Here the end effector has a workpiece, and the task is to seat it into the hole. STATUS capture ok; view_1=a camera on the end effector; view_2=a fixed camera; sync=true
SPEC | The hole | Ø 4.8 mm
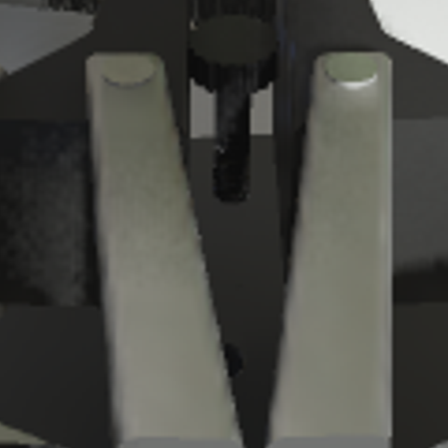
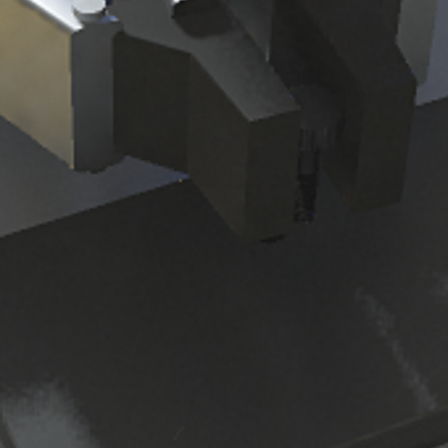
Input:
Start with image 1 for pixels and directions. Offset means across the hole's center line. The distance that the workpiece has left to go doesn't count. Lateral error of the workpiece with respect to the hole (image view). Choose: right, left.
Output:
Right
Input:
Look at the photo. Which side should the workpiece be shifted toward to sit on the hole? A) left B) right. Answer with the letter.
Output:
A
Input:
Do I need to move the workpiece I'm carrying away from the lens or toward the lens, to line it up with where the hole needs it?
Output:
I need to move it toward the lens.
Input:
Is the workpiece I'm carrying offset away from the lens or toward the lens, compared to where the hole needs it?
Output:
It's offset away from the lens.
